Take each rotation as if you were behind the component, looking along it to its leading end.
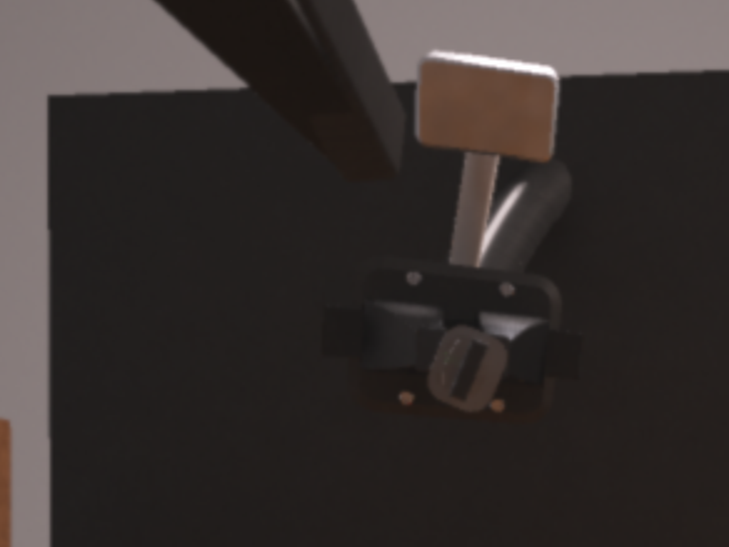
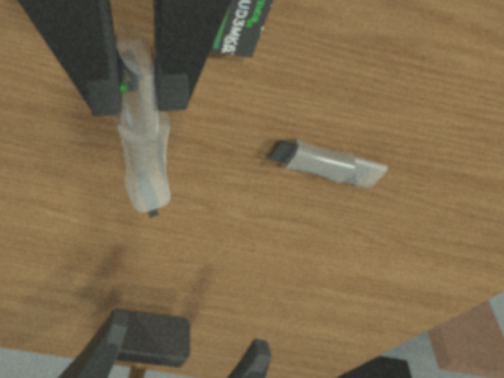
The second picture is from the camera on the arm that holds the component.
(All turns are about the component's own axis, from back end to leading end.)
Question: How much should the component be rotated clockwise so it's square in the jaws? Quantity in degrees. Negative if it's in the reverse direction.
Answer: 18
